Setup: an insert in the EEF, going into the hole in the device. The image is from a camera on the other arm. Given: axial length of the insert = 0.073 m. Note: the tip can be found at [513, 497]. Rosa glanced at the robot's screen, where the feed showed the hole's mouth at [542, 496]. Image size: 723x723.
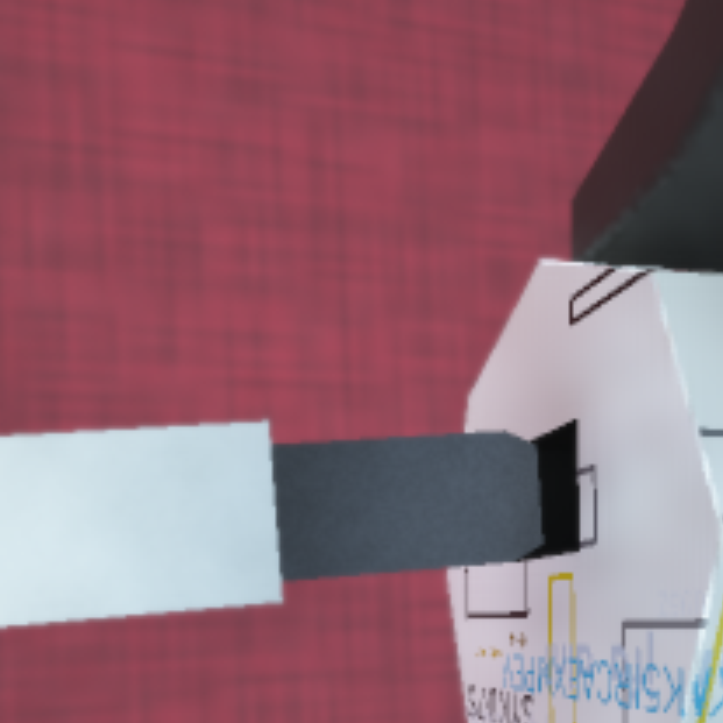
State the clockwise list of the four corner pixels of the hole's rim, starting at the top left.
[510, 449], [578, 417], [579, 551], [511, 563]
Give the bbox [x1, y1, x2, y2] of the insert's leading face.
[487, 445, 542, 544]
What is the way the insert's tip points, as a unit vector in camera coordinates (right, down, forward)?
[0.98, -0.08, 0.17]
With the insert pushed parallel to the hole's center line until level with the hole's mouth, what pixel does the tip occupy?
[576, 499]
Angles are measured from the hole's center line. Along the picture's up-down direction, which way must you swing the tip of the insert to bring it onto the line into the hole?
Downward
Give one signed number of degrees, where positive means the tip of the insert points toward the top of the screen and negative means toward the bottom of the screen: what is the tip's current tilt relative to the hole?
5
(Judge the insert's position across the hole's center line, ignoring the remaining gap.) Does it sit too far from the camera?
No.
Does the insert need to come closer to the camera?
No.
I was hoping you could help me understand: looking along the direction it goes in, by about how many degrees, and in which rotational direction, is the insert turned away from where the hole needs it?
5° clockwise
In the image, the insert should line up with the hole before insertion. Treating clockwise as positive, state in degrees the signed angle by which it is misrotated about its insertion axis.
+5°
